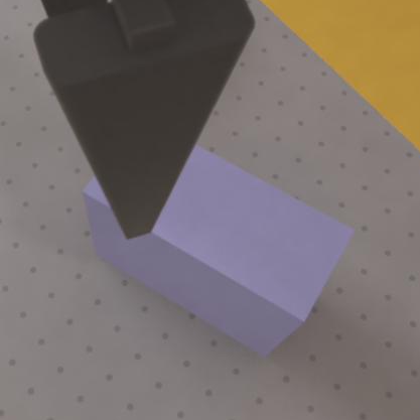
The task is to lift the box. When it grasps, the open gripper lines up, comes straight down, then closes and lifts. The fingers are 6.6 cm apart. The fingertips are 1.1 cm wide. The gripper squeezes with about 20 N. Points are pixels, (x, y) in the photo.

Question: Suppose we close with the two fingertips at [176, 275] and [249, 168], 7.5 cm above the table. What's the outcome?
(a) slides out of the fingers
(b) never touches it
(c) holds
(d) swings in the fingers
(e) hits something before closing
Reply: c
